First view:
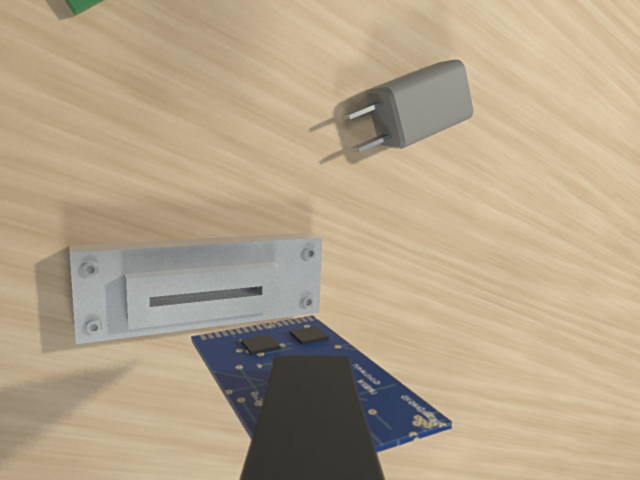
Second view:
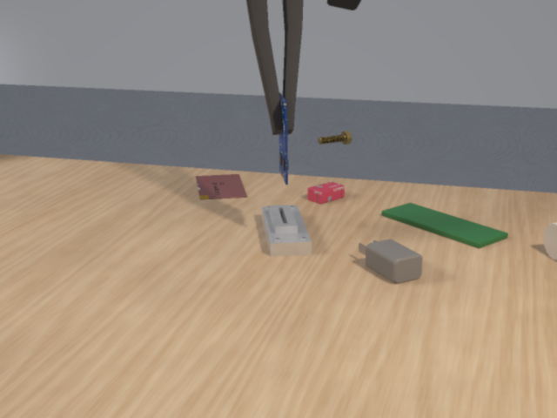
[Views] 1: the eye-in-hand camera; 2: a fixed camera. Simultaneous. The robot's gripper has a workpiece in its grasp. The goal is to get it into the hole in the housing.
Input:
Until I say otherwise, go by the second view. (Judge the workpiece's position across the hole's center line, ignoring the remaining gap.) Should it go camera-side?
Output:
No.
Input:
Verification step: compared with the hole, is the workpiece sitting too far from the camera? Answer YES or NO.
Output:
NO
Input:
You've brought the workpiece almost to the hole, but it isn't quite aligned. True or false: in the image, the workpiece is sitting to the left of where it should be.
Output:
False
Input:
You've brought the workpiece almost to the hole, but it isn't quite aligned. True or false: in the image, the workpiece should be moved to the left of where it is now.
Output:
True
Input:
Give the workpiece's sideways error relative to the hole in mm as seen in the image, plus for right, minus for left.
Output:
+0.7 mm
